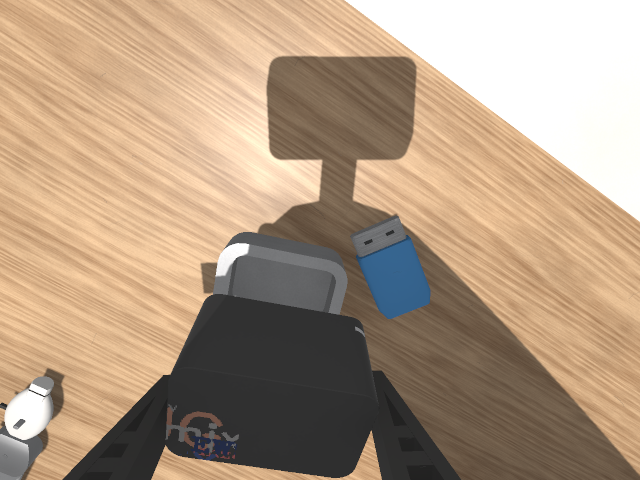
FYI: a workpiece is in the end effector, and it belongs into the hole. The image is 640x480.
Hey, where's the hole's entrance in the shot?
[280, 294]
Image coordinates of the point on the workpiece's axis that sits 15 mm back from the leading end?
[273, 387]
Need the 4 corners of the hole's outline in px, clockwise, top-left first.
[234, 253], [338, 273], [323, 332], [224, 314]
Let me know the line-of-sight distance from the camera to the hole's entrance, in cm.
16.4 cm
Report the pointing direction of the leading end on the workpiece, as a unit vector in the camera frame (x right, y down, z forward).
[0.01, -0.43, 0.90]
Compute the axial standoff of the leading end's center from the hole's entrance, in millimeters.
57.7
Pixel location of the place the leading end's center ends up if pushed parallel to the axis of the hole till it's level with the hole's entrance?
[287, 271]
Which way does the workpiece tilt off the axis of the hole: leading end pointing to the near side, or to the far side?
Near side
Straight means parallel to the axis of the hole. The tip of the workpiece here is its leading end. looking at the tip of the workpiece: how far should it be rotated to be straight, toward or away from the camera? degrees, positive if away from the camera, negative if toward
+9°
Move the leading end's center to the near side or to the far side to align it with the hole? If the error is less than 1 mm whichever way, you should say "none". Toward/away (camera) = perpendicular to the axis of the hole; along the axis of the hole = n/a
Far side
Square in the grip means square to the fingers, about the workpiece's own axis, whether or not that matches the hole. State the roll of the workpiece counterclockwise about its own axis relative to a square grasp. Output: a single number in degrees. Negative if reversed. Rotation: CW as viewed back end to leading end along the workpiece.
-13
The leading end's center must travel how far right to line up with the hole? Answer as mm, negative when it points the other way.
-1.7
